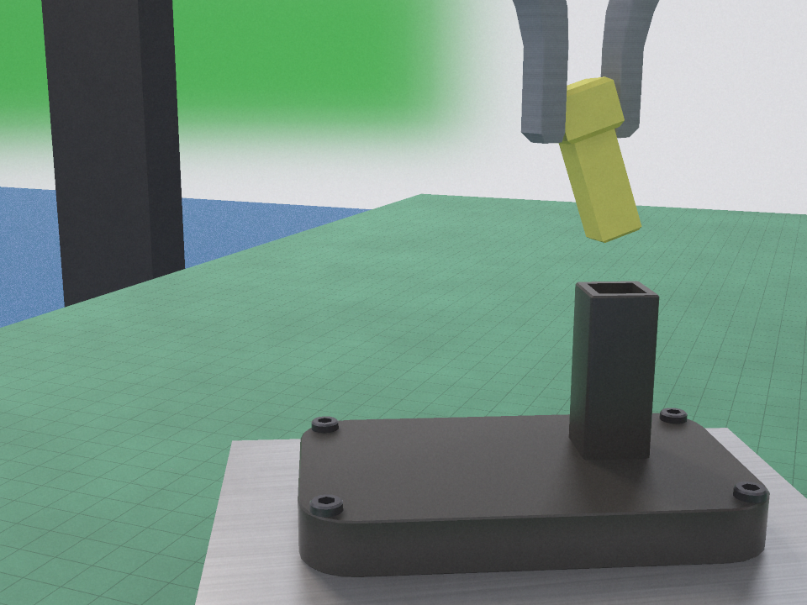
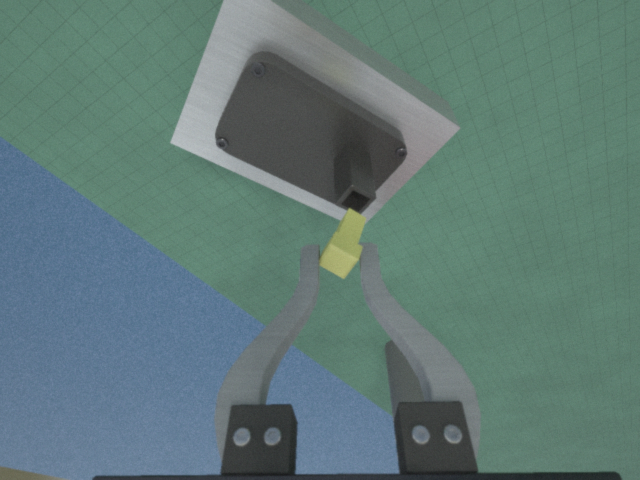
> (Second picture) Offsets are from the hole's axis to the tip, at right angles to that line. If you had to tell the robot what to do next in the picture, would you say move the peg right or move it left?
I'd say move it right.
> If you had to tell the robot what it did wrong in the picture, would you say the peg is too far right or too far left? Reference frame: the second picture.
I'd say it's too far left.
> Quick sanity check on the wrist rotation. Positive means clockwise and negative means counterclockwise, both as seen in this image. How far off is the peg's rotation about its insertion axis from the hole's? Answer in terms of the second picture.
-7.9°
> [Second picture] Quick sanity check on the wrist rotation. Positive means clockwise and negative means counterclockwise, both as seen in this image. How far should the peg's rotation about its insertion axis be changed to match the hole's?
7.9°
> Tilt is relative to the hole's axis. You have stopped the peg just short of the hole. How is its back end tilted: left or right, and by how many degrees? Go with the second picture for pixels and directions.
Left, 14.0°
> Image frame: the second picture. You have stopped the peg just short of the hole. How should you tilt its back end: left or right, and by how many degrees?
Right, 14.0°
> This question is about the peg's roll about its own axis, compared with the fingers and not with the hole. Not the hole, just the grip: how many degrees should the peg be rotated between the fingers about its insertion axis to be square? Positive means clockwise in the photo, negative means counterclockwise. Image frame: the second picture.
-28.8°
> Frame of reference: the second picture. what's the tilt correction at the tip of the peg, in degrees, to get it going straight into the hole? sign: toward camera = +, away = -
+12.4°
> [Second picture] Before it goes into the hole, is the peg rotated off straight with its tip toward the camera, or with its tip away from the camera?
It's rotated with its tip away from the camera.
